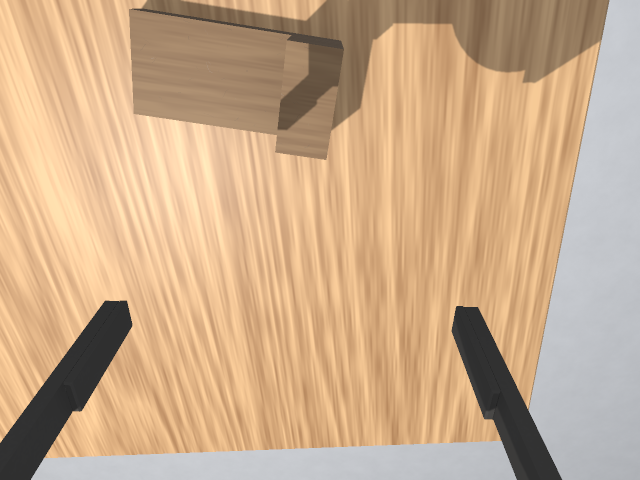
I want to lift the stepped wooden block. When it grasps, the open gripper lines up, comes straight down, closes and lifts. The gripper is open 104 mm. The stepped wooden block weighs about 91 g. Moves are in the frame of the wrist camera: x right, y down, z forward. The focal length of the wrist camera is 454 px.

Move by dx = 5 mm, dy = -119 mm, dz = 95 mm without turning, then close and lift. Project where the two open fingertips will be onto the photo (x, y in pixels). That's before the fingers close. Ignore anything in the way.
(214, 59) and (410, 61)

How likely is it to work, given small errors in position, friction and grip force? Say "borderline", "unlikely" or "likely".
likely
